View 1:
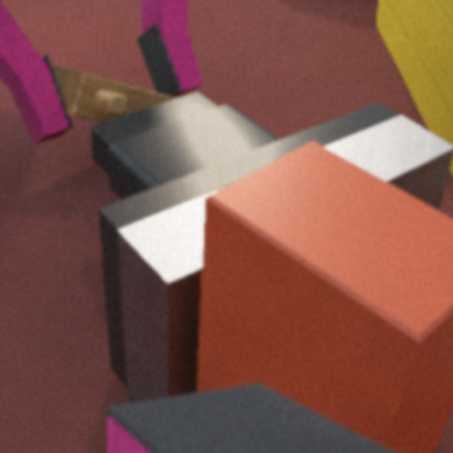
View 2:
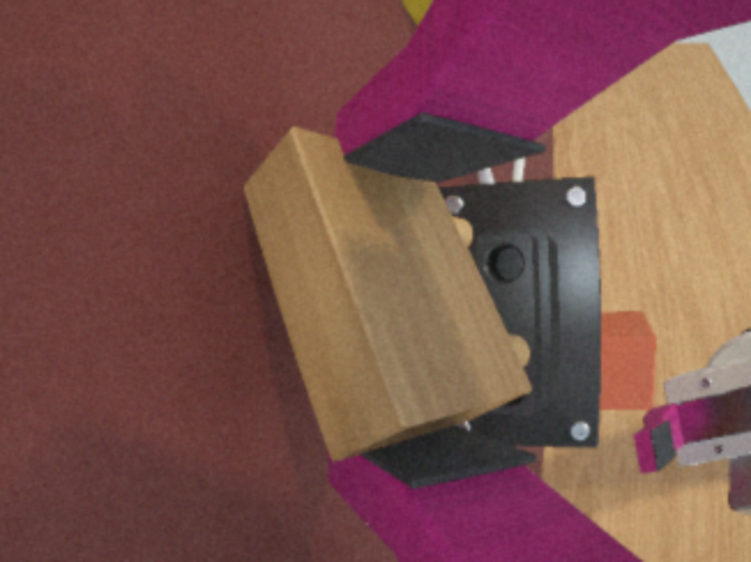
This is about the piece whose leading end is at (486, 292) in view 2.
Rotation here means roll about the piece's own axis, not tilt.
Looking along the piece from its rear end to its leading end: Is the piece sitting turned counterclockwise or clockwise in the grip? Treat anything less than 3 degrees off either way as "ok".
Counterclockwise
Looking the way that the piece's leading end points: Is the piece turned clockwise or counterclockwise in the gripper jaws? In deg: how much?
Counterclockwise, 30 degrees
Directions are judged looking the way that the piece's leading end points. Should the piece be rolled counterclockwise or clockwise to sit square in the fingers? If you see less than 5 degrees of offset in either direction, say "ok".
Clockwise
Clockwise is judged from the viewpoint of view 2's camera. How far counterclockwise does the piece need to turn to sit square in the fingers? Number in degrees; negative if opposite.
-30
